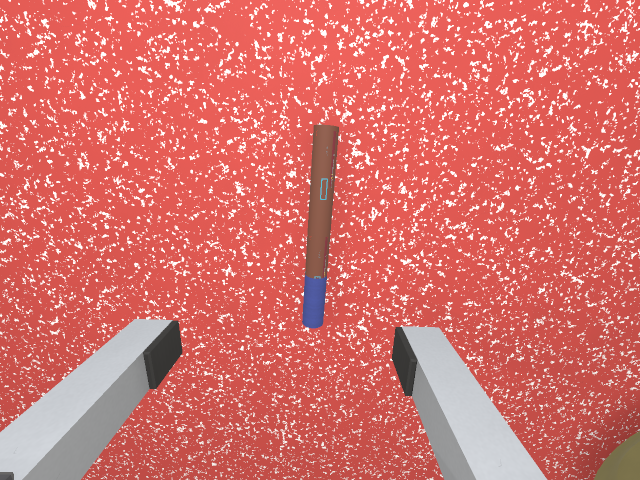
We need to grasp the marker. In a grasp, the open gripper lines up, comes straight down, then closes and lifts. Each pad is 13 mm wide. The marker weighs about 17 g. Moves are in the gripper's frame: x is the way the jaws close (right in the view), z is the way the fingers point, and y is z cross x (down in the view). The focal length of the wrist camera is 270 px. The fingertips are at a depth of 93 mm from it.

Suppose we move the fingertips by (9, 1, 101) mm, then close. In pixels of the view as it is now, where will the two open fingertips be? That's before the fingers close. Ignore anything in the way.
(265, 248) and (368, 251)

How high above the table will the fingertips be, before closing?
9 mm

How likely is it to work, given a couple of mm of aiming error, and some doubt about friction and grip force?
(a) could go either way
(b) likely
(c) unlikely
a

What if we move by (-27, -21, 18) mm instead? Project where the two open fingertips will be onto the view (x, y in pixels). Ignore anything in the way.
(127, 259) and (315, 264)

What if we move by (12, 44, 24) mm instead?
(241, 385) and (394, 389)

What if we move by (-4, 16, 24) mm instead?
(203, 333) and (367, 337)

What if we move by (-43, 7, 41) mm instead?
(137, 294) and (283, 298)
